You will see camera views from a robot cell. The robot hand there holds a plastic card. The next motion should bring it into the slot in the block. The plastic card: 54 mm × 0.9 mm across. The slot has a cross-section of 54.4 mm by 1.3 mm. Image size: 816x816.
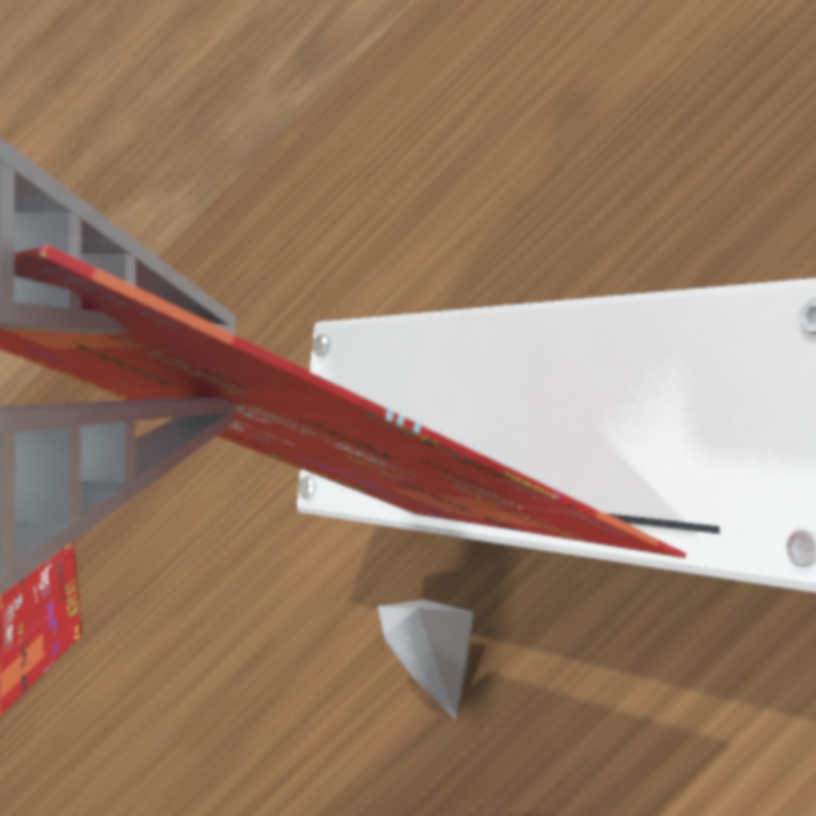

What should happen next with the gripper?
Swing the plastic card's rear end 15 degrees toward the bottom of the picture and 2 degrees further from the camera, pivoting on its tip. Move the plastic card 3 mm toward the top of the picture and 4 mm further from the camera. Then guide it straight in.
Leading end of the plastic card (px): (534, 531)
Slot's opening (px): (574, 513)
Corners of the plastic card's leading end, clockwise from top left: (422, 510), (679, 551), (677, 558), (420, 516)
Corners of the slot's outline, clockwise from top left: (464, 496), (715, 524), (714, 534), (463, 504)
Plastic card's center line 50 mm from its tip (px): (253, 411)
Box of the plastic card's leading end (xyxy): [420, 510, 679, 558]
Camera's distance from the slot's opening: 16.4 cm
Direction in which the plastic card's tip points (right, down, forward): [0.66, 0.36, 0.66]
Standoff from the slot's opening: 13 mm
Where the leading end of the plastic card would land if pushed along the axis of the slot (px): (591, 533)
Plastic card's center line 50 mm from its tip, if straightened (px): (224, 523)
